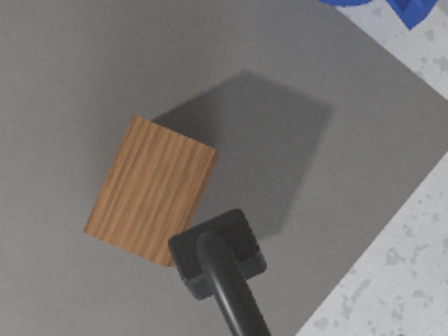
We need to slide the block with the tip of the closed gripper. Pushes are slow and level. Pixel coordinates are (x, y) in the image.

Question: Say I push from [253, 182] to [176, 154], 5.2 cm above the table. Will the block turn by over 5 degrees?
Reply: Yes.
